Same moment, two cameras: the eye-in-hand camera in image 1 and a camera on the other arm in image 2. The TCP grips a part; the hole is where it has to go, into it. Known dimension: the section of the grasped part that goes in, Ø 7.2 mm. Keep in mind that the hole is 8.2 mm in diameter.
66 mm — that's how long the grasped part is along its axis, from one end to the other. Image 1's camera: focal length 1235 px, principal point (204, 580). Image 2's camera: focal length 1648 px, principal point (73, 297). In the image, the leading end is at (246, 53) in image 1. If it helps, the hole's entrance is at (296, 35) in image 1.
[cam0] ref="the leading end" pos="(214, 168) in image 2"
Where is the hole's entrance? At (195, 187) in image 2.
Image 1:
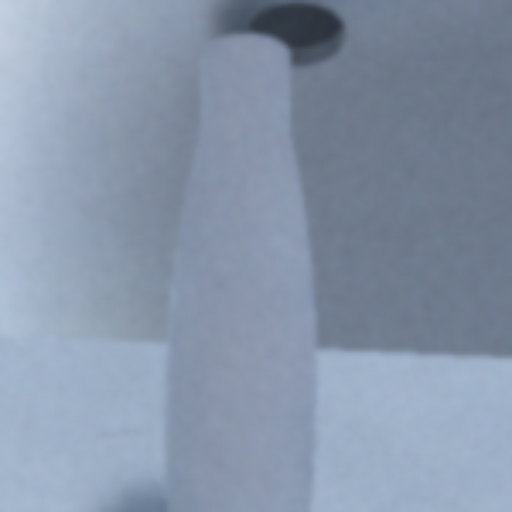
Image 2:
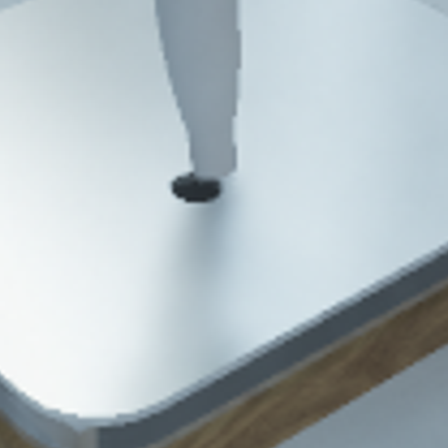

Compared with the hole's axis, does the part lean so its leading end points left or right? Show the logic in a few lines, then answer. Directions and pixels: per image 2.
Leading end at (214, 168)
20 mm back along its center line: (201, 50)
If it were straight, that would be at (220, 57)
The difference has a component of 19.1 px left
At about 6.72 px/mm, that's 19.1 / 6.72 = 2.8 mm
Its back end leans asin(2.8 / 20) = 8° that way, so its leading end points right
Answer: right
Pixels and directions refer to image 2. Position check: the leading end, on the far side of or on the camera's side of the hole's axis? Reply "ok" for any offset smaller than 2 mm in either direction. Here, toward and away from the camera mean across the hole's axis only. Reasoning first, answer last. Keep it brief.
Image 2: leading end at (214, 168), hole at (195, 187)
Image 1: leading end at (246, 53), hole at (296, 35)
Let g be the gap along the axis, d the offset away from image 2's camera, and s the offset to the right in image 2
s ≈ 2.8 mm
In image 2 it looks 3.1 mm out along the axis: 0.82 g + 0.57 d = 3.1
In image 1 it looks -4.0 mm across the axis (right is positive): -0.74 d - 0.67 s = -4.0
Solving: g = 1.8 mm, d = 2.9 mm
Answer: far side
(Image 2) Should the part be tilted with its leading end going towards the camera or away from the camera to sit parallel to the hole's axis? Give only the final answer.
away
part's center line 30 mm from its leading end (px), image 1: (240, 420)
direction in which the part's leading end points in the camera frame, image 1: [0.02, -1.00, 0.03]
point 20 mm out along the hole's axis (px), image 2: (200, 76)
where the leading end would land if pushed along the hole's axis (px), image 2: (214, 177)
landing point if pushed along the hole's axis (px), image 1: (246, 34)
